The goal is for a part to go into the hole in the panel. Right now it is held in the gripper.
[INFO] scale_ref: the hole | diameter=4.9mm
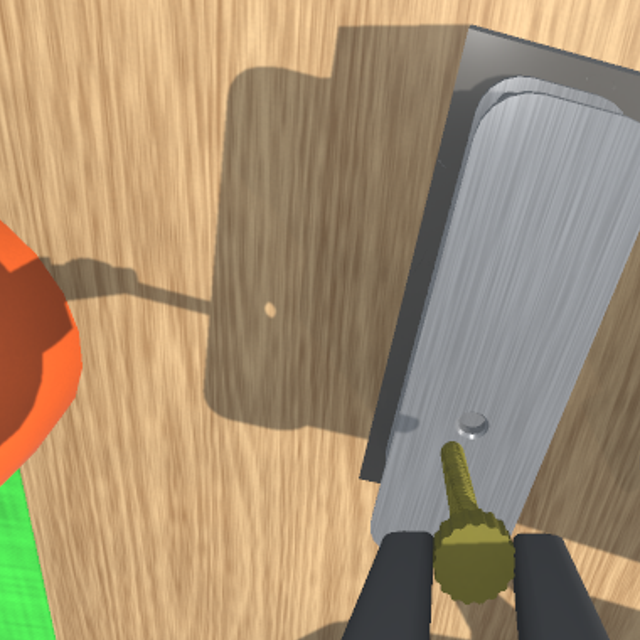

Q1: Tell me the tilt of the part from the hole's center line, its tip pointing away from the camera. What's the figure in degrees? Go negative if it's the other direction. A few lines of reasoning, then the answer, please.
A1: If it were straight, the part would be seen about 43° from end-on
It's seen about 23° from end-on
Its back end leans 43 - 23 = 20° nearer to the camera, so its tip points further from the camera
Answer: +20

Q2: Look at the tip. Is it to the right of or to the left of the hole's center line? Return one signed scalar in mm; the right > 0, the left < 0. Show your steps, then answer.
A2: Tip at (451, 451), hole at (472, 425)
Gap along the axis ≈ 7.0 mm
Pushed straight in, it lands at (453, 424)
Its miss has a component of 18.4 px to the left
Scale that way ≈ 5.58 px/mm
Offset = 18.4 / 5.58 = 3.3 mm
Answer: -3.3

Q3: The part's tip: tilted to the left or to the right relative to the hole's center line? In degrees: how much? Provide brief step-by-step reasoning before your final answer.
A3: Tip at (451, 451)
30 mm back along its center line: (473, 554)
If it were straight, that would be at (440, 628)
The difference has a component of 29.5 px to the right
At about 8.44 px/mm, that's 29.5 / 8.44 = 3.5 mm
Its back end leans asin(3.5 / 30) = 7° that way, so its tip points to the left
Answer: left, 7°
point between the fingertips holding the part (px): (472, 547)
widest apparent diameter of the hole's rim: 27 px
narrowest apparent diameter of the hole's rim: 22 px
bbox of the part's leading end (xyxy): [440, 440, 463, 462]
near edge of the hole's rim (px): (472, 414)
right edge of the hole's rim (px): (485, 426)
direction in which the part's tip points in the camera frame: [-0.09, -0.08, 0.99]
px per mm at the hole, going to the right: 5.6
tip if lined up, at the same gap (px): (471, 453)
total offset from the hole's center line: 3.3 mm
